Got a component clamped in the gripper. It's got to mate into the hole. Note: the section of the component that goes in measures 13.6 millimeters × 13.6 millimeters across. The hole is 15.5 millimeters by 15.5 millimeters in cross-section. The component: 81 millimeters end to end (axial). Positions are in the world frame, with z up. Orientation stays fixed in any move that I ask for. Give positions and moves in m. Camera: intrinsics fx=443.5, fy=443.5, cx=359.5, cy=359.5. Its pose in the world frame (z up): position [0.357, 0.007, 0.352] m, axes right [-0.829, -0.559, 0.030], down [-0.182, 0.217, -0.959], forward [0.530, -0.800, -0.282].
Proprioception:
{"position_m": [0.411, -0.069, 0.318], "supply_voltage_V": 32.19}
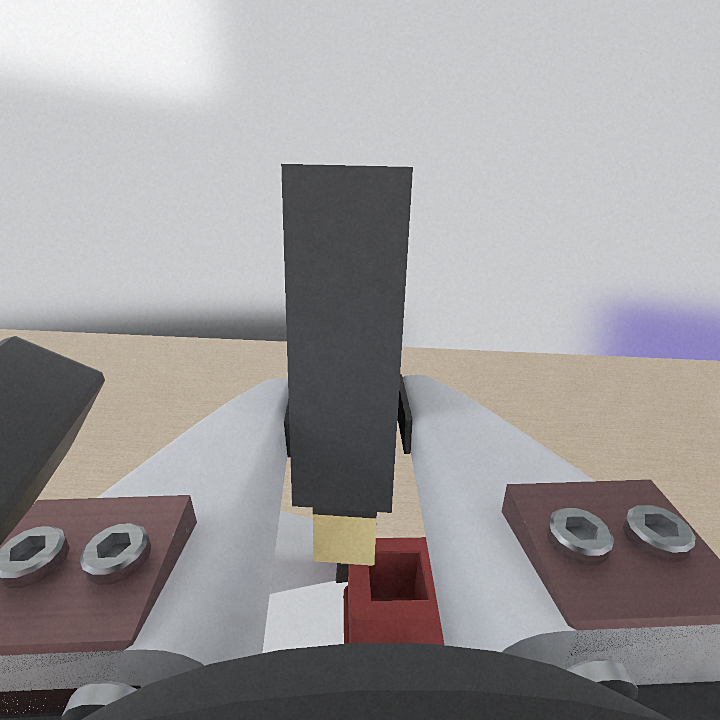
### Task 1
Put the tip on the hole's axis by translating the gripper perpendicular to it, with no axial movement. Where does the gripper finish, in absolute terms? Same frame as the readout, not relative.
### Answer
[0.406, -0.086, 0.320]
